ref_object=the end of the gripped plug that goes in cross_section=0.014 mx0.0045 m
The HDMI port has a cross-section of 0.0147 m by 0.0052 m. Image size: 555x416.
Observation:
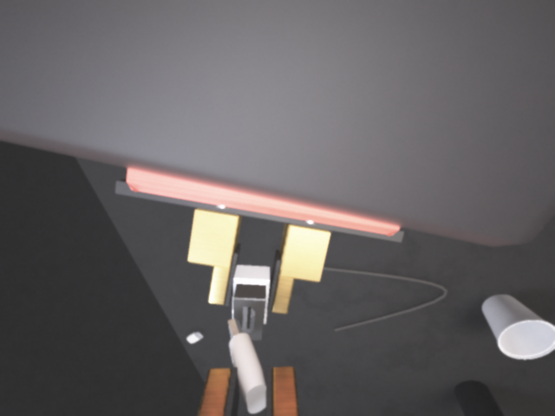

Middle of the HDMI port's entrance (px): [248, 320]
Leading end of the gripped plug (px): [235, 330]
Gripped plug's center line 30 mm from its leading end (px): [257, 398]
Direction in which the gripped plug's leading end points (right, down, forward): [-0.40, -0.35, 0.85]
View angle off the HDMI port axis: 45 degrees
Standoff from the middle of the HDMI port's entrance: 3 mm
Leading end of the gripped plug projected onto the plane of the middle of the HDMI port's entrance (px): [235, 325]
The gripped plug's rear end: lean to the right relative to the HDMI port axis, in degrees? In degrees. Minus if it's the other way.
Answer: +21
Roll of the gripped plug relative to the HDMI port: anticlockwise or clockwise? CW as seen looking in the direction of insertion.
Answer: Anticlockwise
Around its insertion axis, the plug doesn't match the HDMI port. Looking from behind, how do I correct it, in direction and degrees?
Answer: Clockwise by 9°
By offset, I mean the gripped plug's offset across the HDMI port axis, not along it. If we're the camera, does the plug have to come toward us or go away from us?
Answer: toward us
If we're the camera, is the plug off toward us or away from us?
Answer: away from us
